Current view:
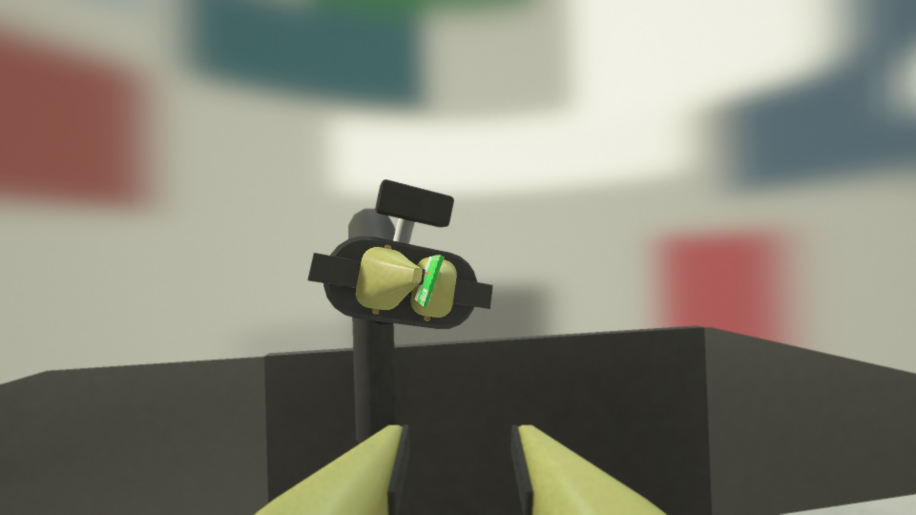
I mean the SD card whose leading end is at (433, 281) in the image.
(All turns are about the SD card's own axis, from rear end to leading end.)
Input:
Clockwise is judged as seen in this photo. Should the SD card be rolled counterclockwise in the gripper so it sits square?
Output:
Yes
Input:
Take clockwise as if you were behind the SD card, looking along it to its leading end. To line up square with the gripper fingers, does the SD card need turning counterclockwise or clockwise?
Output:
Clockwise
